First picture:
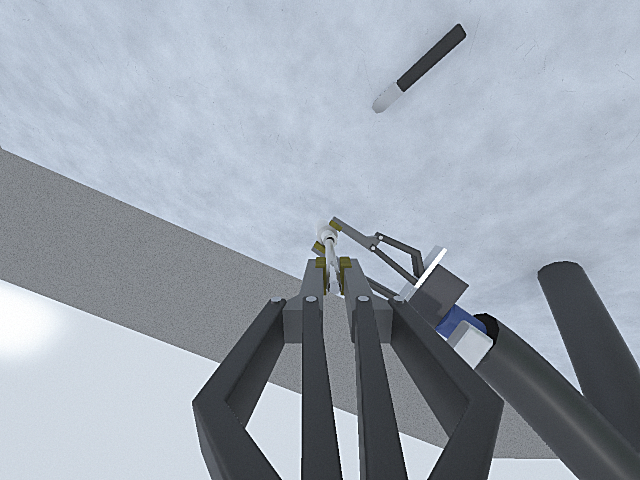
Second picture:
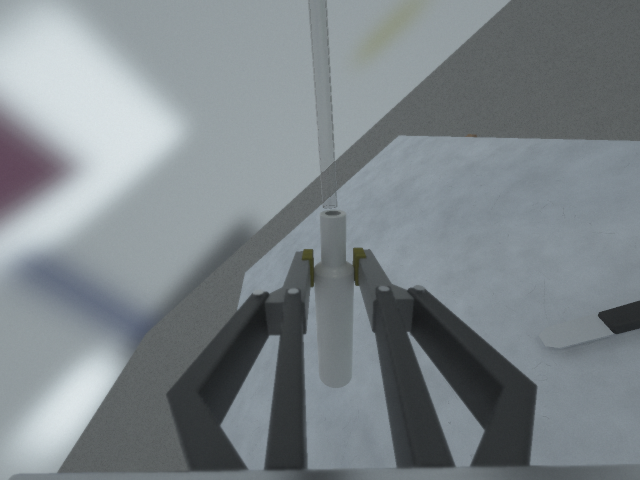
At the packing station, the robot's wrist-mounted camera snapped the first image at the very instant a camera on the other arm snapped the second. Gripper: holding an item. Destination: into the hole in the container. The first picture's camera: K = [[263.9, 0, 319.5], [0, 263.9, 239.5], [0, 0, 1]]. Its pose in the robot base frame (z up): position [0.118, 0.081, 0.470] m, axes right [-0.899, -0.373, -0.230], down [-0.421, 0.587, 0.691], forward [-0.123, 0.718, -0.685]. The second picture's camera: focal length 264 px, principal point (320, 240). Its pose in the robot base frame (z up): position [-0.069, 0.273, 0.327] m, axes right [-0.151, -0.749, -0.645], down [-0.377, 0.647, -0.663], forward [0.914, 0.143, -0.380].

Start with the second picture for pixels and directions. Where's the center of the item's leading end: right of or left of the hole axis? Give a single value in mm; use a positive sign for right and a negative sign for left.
-1.6
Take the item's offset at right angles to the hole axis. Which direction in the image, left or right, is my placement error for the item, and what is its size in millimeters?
Left, 1.6 mm
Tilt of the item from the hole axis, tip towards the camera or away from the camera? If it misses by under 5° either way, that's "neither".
neither
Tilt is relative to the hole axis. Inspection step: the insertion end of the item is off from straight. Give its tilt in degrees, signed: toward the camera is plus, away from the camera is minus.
3°
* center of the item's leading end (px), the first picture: (329, 242)
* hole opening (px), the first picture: (330, 241)
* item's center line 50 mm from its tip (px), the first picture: (330, 253)
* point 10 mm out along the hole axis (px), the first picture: (331, 242)
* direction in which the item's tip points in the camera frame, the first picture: [0.01, -0.17, 0.98]
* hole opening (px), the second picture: (332, 213)
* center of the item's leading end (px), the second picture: (330, 206)
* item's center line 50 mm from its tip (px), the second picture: (324, 109)
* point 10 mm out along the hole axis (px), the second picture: (332, 195)
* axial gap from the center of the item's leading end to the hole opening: 3.7 mm
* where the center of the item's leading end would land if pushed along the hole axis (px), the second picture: (330, 212)
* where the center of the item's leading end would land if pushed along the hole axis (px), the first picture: (328, 242)
